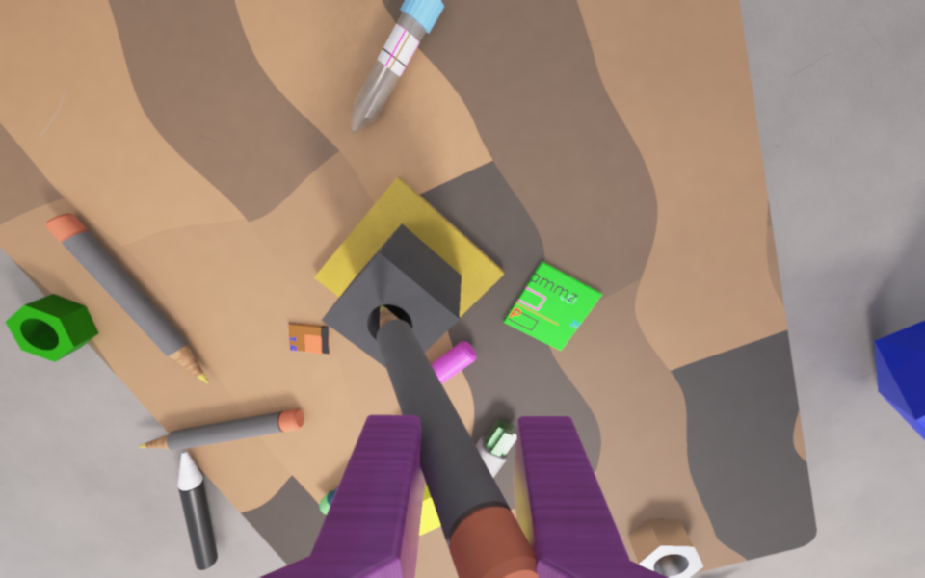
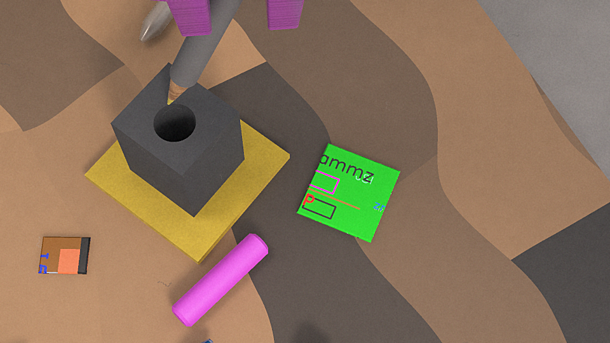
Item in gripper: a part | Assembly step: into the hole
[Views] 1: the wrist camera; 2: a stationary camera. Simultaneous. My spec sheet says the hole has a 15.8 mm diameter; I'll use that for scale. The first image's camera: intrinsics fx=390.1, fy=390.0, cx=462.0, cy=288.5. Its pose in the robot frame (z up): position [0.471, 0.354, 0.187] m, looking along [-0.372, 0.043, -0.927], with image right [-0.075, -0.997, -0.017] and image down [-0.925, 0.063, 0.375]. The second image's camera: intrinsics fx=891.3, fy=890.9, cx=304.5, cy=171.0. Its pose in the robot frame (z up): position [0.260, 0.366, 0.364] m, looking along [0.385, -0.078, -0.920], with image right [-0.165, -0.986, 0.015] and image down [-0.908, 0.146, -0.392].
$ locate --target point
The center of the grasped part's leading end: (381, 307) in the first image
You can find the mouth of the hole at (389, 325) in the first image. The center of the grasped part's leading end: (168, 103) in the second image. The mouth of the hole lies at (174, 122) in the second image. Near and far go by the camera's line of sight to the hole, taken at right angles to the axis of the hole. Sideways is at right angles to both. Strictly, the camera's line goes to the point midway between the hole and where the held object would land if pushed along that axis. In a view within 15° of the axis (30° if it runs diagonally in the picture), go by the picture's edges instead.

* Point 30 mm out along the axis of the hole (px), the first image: (369, 375)
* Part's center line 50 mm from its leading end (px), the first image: (420, 392)
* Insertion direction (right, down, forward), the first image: [0.02, -0.37, 0.93]
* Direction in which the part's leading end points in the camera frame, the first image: [-0.35, -0.34, 0.87]
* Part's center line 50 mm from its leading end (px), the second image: (206, 31)
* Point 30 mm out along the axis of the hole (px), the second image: (164, 83)
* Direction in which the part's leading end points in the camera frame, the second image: [-0.38, 0.40, 0.83]
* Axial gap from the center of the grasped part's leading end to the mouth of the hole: 1 mm
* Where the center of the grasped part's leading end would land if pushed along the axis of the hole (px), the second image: (169, 105)
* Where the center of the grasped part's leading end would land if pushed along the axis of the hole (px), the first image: (382, 305)

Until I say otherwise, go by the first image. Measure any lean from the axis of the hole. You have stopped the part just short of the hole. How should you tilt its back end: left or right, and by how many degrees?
Left, 19°

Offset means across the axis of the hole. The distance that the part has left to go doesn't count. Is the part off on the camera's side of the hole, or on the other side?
the camera's side

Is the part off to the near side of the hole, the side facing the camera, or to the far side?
near

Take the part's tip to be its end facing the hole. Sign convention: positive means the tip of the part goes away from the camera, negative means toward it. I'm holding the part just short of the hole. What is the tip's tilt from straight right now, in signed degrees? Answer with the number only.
10

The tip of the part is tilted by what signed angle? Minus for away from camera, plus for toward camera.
-10°

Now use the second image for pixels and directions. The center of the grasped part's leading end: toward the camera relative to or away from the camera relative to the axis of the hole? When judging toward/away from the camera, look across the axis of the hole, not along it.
Away

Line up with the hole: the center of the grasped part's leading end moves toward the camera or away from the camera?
Toward
